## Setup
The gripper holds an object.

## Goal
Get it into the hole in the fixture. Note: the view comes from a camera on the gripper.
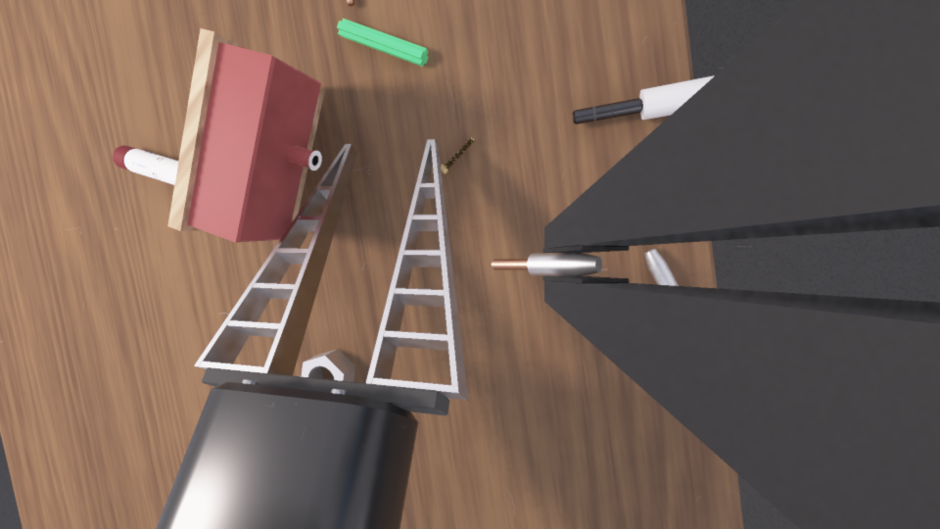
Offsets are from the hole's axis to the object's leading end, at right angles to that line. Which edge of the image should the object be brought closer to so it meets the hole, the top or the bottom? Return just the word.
top

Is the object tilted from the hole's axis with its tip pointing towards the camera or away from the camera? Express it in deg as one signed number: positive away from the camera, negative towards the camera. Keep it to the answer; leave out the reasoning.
29.7

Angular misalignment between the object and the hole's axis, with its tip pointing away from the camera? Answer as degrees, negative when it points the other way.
29.7

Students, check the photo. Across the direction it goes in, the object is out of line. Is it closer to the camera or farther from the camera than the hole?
Closer

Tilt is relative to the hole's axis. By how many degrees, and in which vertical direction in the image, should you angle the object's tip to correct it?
16.1° up

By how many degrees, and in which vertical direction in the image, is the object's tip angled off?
16.1° down
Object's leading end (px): (493, 264)
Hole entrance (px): (315, 160)
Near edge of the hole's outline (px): (312, 159)
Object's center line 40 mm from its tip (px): (591, 264)
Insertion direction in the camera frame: [-0.93, -0.31, 0.20]
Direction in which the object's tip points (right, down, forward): [-0.76, 0.00, 0.65]
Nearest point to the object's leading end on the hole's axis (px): (508, 219)
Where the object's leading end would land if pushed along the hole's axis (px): (301, 201)
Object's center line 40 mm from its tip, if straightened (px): (595, 298)
